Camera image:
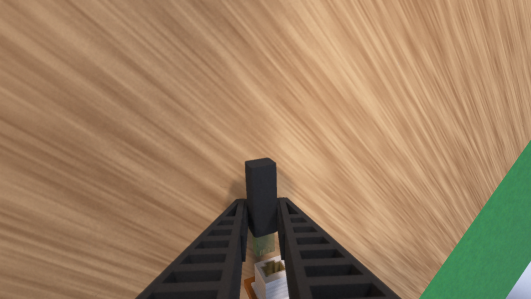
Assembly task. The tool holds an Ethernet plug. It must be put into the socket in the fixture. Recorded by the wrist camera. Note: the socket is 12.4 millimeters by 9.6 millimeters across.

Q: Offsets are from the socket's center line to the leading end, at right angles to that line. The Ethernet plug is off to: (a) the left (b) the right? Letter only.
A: a
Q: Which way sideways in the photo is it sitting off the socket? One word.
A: left
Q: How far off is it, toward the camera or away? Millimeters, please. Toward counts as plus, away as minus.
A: -2.1 mm
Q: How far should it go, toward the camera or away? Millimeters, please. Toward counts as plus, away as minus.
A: +2.1 mm
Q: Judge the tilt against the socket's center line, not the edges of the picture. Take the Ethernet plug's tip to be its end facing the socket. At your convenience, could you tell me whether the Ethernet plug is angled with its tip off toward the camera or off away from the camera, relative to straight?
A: Away
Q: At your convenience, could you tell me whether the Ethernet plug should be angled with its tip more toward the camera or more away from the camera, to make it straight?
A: Toward
